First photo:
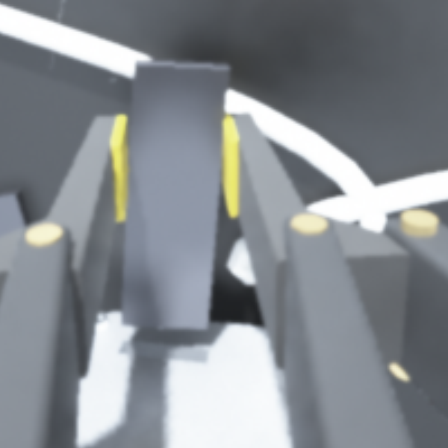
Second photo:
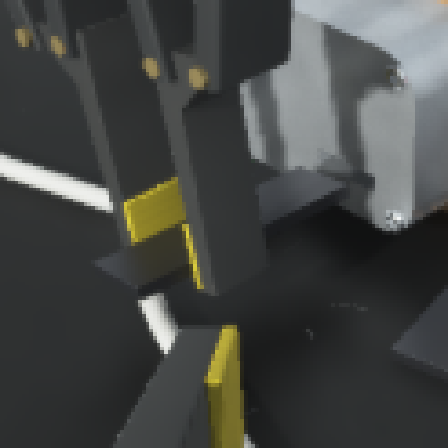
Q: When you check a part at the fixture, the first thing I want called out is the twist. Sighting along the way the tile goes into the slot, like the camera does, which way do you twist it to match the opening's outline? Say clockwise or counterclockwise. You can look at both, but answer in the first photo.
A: clockwise
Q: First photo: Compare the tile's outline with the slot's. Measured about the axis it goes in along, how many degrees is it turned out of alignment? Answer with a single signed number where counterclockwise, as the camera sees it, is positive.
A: +10 degrees
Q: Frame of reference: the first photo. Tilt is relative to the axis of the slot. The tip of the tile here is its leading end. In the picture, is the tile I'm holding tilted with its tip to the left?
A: Yes
